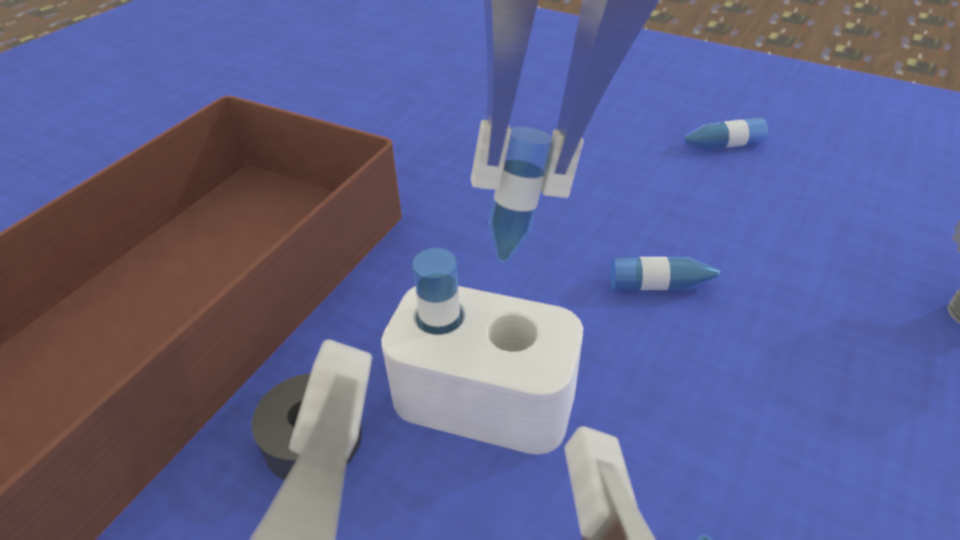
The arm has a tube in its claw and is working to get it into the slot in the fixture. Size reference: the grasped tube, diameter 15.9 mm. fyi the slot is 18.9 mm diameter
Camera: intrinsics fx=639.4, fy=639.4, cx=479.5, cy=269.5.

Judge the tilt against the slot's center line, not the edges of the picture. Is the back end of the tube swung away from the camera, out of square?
Yes

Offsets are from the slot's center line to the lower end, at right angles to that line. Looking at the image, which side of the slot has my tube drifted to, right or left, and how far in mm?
Left, 4 mm

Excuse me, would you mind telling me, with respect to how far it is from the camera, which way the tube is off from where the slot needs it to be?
Too far from the camera

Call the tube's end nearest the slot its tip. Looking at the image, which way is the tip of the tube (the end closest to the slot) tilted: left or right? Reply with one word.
left
